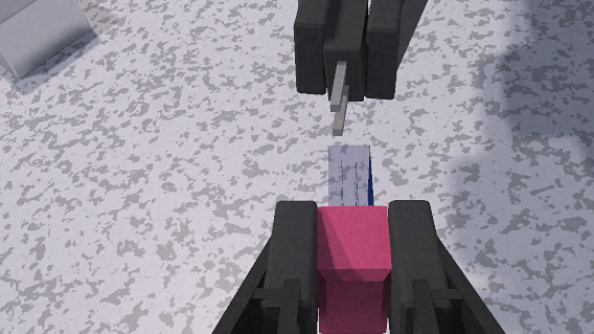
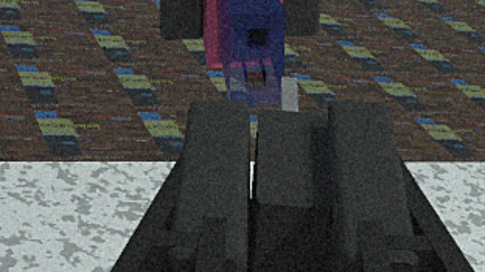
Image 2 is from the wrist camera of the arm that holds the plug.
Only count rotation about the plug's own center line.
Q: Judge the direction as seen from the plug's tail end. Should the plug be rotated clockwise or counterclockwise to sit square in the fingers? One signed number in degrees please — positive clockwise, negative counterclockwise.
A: -4
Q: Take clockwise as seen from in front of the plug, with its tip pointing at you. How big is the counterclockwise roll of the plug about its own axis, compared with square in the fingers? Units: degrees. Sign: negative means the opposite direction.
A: 4
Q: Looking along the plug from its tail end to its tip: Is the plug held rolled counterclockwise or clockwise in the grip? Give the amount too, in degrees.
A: 4° clockwise
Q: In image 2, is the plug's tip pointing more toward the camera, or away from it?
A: Away
